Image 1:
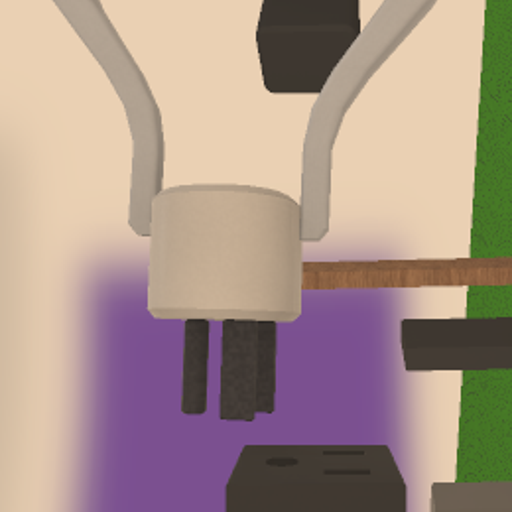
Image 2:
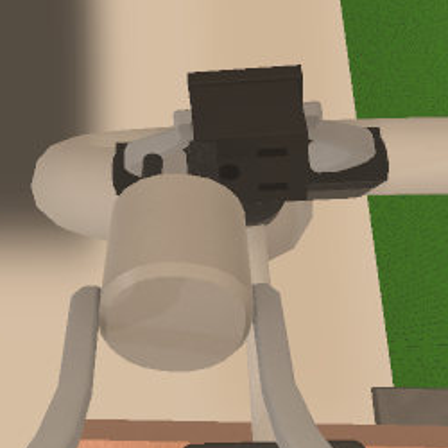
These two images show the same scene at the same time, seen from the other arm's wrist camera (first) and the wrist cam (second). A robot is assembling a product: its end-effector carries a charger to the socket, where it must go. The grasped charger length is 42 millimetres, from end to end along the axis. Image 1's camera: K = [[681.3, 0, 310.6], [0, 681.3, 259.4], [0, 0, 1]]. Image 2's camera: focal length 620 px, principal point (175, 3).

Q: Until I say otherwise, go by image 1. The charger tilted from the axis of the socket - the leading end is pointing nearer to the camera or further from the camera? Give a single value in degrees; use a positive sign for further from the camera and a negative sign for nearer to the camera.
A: -3.6
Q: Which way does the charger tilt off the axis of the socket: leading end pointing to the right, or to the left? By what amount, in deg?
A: left, 1.5°
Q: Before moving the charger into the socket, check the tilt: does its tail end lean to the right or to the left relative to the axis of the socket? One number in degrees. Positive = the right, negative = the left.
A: 1.5
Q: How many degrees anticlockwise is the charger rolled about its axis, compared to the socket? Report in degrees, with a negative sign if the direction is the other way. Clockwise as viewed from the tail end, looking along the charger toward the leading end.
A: -12.5
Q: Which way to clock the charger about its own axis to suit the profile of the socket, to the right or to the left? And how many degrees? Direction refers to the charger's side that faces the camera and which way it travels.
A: right, 12.5°
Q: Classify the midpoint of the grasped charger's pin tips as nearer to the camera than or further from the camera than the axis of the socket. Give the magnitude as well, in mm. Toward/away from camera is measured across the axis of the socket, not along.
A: further, 12.8 mm
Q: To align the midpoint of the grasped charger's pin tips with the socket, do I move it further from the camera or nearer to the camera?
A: nearer
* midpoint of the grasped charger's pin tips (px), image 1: (222, 414)
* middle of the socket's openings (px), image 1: (315, 461)
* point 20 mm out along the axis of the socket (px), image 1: (315, 345)
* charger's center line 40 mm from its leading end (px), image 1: (229, 207)
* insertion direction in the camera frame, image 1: [0.00, 1.00, -0.04]
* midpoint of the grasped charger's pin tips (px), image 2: (177, 161)
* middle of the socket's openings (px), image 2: (252, 171)
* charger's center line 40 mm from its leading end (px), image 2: (175, 318)
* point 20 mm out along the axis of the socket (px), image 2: (259, 239)
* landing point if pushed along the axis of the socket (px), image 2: (178, 143)
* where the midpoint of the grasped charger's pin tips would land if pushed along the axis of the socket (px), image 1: (222, 446)
